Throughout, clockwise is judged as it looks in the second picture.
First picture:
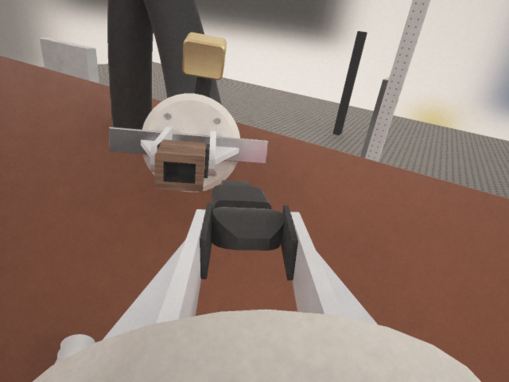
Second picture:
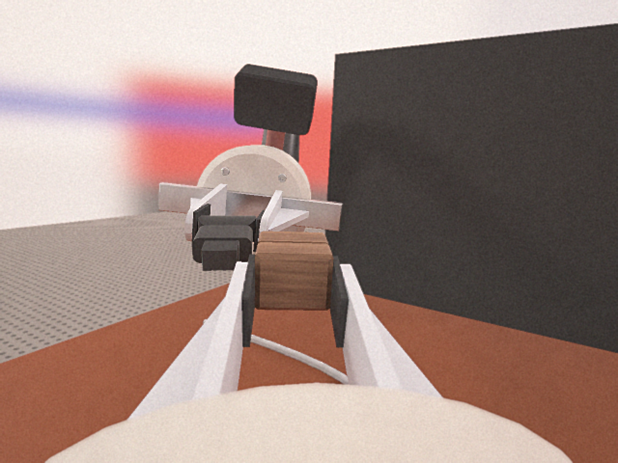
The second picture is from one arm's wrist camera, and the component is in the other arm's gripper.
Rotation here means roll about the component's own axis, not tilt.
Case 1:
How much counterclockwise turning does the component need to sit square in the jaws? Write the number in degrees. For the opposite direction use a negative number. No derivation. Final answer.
-4.5
